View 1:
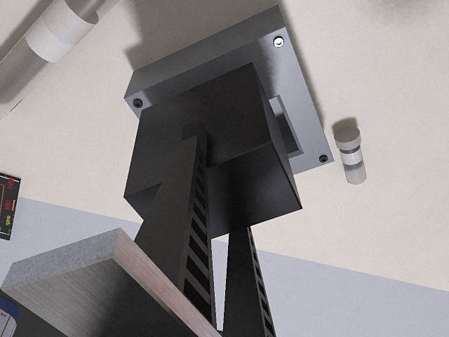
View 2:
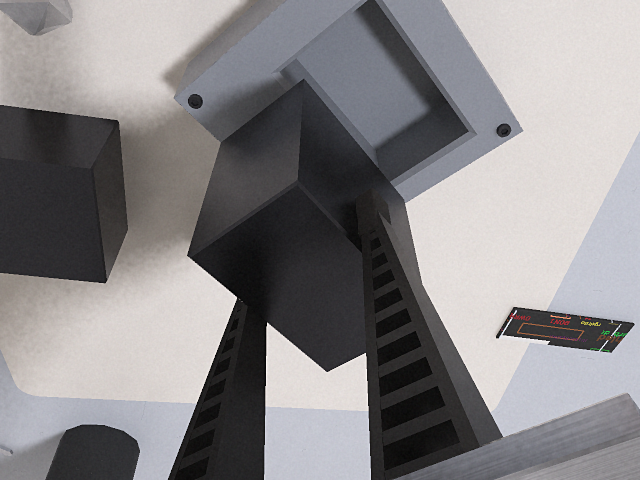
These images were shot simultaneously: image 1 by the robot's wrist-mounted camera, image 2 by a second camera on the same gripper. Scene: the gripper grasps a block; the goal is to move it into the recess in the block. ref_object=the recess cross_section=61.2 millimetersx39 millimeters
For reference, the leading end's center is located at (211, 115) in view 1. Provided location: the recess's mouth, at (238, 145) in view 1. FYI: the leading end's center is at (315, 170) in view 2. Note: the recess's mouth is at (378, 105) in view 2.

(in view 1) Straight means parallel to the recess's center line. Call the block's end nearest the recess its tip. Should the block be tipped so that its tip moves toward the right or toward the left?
Its tip should move toward the right.

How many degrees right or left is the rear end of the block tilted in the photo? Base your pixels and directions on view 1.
2° right.
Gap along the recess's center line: 9.8 mm

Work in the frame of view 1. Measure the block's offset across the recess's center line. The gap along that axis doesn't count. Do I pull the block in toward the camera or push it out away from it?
Push it out away from the camera, 26.8 mm.

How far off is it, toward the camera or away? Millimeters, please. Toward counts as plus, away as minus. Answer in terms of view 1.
+26.8 mm

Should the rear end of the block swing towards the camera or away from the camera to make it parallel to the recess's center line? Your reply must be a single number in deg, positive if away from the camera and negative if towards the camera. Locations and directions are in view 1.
0
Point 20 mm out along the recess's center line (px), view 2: (383, 133)
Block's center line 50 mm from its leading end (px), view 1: (214, 180)
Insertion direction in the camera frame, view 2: [-0.01, -0.64, 0.77]
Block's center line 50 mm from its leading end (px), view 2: (314, 258)
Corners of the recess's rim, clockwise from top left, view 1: (175, 139), (277, 98), (299, 152), (205, 185)
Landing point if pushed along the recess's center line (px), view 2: (315, 156)
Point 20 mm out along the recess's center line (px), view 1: (239, 168)
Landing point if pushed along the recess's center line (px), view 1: (211, 105)

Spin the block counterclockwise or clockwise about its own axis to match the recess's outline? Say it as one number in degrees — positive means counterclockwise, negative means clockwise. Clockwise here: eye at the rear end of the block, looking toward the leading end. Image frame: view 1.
1
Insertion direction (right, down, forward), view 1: [-0.01, -0.64, 0.77]

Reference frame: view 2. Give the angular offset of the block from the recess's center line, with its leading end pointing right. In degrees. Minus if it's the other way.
0

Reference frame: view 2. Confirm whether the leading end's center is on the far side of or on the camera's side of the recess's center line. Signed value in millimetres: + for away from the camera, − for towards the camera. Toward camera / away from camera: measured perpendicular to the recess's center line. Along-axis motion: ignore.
18.2

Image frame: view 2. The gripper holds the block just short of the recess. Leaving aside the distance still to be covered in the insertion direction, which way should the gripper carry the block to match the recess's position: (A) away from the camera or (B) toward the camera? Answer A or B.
B
